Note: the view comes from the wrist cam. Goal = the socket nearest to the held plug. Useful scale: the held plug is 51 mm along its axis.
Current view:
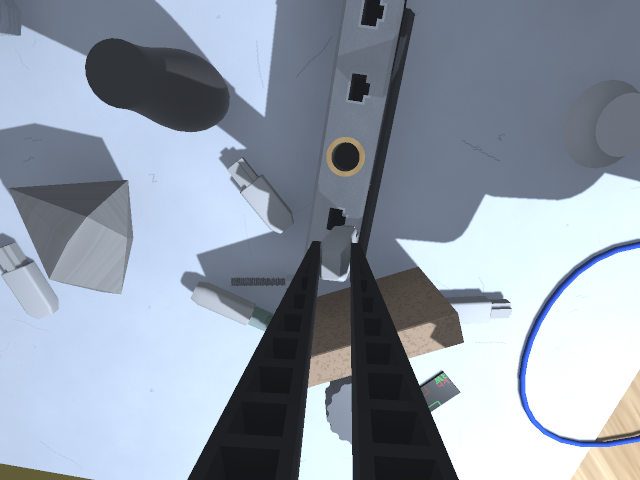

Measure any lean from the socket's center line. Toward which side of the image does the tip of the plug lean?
Right
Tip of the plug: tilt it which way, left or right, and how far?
2° to the left
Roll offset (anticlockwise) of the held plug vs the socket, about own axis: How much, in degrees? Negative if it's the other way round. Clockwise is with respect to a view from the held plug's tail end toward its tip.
7
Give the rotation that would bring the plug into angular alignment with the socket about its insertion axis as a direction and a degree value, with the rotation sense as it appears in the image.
clockwise 7 deg
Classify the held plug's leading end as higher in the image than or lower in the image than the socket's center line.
lower
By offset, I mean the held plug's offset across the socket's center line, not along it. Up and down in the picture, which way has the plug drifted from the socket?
Down
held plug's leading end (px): (347, 236)
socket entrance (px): (334, 219)
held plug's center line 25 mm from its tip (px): (340, 248)
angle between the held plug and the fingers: 16 degrees
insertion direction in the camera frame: [0.16, -0.27, 0.95]
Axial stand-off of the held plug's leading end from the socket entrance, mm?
Hard to tell from nearly end-on: about 1 to 23 mm. A side view would help.
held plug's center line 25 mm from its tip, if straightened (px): (342, 249)
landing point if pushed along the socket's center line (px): (348, 234)
